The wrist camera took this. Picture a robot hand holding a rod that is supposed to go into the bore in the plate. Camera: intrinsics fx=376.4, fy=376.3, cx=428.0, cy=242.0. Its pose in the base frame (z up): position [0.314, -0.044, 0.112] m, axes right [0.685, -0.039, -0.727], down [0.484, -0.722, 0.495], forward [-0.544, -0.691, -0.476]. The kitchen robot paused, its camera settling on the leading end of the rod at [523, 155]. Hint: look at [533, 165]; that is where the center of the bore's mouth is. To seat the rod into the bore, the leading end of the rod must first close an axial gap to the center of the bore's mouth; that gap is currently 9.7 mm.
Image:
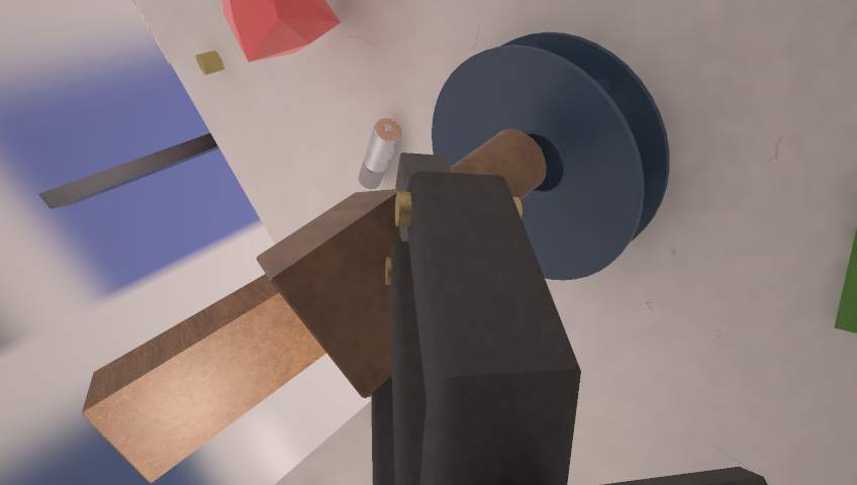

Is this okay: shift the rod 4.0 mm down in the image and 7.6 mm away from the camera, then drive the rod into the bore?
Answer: No. Tilt the rod's back end 4 degrees up in the image and 8 degrees toward the camera, pivoting on its leading end. Then make that move, and guide it straight in.
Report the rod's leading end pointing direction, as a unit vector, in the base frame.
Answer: [0.04, 0.14, -0.99]
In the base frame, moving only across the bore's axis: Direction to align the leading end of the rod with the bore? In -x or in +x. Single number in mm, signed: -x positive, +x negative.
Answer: 1.9
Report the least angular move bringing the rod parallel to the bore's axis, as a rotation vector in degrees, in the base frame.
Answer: [-8, 2, 0]
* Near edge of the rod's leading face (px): [538, 145]
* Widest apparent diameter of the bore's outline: 62 px
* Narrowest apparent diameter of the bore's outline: 48 px
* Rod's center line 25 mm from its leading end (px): [462, 202]
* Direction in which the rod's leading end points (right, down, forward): [0.74, -0.57, 0.35]
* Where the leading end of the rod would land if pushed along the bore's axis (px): [543, 143]
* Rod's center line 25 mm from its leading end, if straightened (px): [464, 193]
